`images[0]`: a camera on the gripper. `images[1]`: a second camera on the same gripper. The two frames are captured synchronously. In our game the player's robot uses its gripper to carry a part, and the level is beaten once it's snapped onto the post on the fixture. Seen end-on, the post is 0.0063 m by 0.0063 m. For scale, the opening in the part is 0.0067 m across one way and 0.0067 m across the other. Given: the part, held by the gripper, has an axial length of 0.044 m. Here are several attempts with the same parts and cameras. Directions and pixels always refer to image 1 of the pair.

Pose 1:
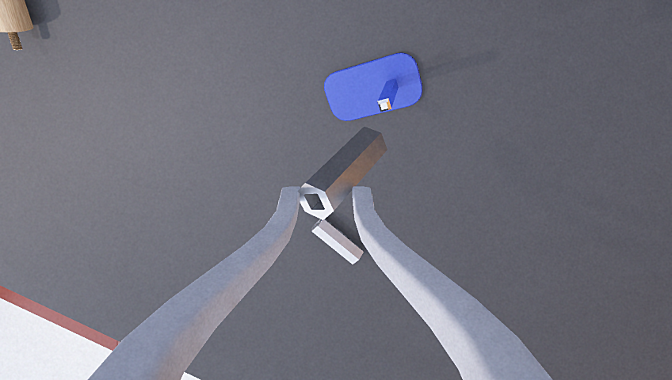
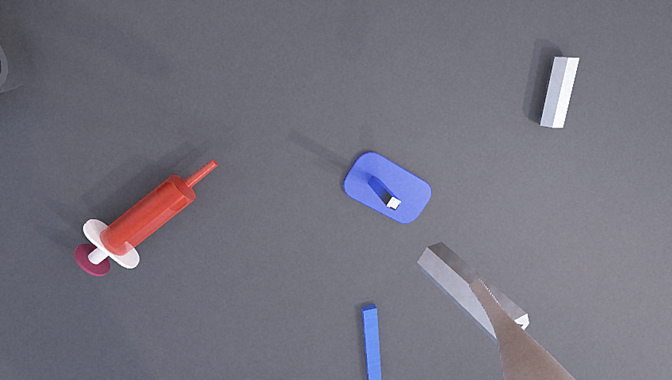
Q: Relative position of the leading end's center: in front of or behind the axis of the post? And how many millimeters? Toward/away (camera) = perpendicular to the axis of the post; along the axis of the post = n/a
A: in front, 3.2 mm

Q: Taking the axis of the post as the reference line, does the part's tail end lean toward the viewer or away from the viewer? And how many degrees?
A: away, 12 deg
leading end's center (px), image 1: [370, 142]
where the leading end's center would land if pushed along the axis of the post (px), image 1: [386, 100]
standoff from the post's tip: 53.5 mm

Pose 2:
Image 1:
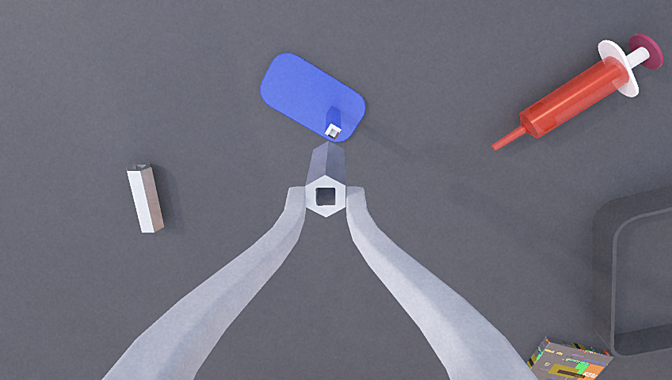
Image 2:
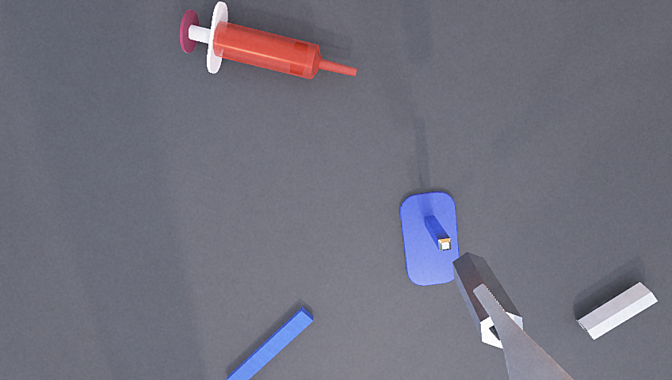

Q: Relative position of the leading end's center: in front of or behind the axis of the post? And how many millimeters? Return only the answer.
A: behind, 3.3 mm

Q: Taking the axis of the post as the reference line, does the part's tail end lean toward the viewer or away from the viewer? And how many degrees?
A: toward, 3 deg
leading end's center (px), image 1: [328, 157]
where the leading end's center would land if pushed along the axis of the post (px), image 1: [329, 139]
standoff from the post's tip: 26.2 mm
